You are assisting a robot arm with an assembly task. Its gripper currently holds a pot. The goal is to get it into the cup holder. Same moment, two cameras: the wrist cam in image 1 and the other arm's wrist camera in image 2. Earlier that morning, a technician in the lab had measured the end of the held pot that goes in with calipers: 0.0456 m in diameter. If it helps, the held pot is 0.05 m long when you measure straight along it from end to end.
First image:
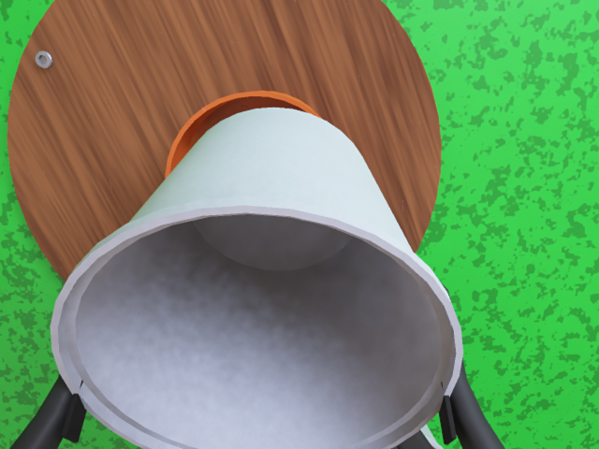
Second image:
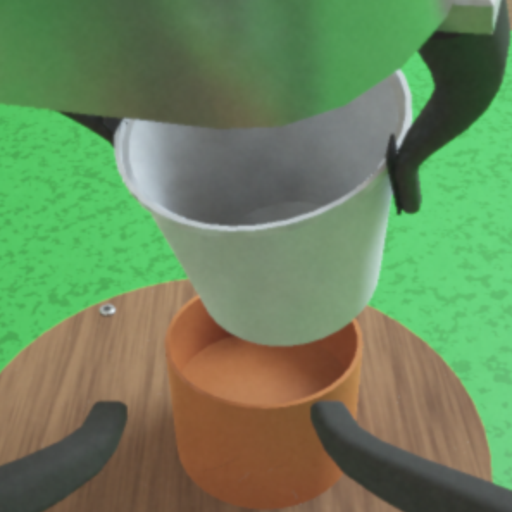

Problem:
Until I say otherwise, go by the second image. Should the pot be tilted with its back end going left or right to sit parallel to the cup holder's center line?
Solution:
Right
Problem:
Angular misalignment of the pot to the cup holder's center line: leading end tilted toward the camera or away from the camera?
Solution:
Away
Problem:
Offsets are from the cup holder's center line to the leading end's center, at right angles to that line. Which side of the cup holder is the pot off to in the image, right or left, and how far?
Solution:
Right, 6.4 mm
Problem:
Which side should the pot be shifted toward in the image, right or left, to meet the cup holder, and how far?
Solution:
Left, 6.4 mm
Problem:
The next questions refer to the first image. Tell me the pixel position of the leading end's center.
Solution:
(276, 198)
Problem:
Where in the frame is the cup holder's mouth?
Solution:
(258, 187)
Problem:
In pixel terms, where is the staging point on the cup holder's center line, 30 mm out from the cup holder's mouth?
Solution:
(248, 215)
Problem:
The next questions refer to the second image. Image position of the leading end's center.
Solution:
(287, 269)
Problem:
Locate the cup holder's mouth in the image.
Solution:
(262, 336)
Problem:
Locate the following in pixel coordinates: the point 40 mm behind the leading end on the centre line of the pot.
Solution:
(264, 153)
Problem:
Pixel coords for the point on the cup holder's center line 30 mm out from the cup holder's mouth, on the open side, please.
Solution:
(261, 245)
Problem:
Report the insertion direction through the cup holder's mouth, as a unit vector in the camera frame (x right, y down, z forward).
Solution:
[0.06, 0.77, 0.64]
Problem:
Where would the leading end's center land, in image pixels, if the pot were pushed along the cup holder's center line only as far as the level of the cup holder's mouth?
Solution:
(286, 337)
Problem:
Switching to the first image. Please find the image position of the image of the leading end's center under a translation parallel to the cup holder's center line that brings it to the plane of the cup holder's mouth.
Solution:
(279, 180)
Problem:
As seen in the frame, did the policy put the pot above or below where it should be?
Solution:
Above
